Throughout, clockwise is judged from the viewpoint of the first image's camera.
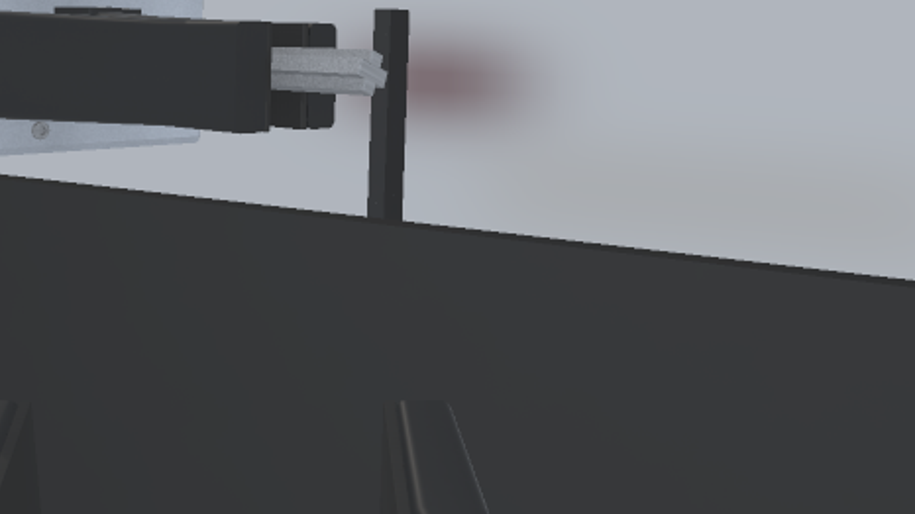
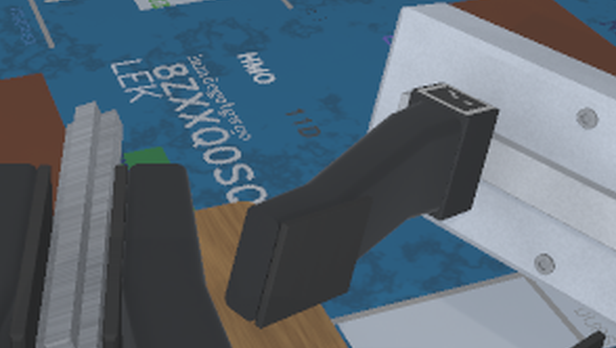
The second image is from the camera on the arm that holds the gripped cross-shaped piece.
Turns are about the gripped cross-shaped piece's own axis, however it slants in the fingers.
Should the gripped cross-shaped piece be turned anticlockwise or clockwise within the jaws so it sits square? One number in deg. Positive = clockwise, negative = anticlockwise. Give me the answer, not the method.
-20
